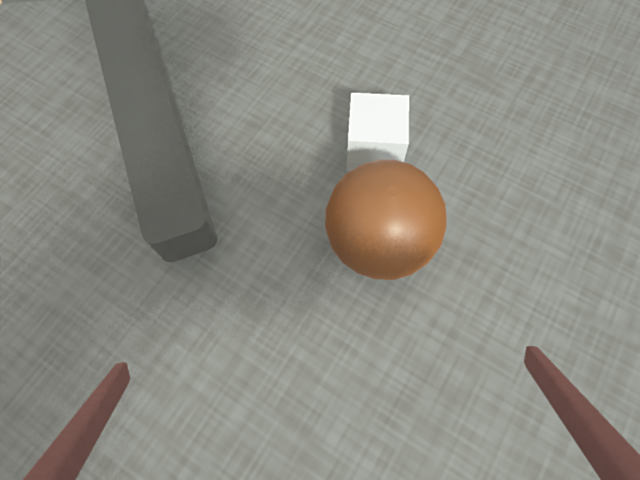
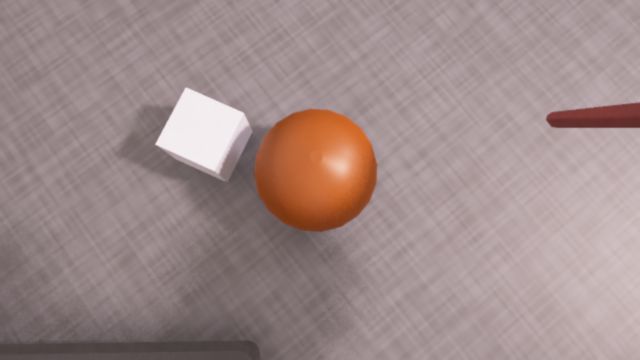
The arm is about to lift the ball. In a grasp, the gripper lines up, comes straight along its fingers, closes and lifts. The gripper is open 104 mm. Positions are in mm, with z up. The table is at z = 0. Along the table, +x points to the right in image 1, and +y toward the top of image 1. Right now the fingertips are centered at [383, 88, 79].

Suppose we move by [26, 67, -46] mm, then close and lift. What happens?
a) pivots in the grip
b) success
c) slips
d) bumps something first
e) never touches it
b

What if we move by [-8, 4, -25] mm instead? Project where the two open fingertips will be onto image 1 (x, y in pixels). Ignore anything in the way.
[137, 367] and [465, 354]
